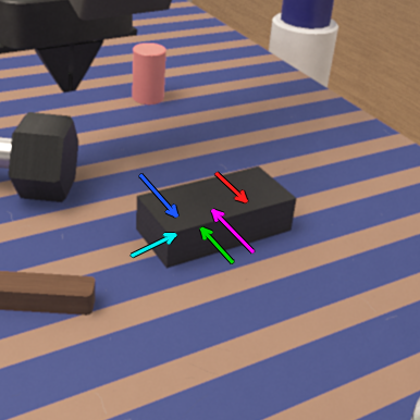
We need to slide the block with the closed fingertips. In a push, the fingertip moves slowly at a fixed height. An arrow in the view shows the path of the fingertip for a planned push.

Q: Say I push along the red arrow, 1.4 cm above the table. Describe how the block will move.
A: It slides, and turns clockwise by about 20° (seen from above).
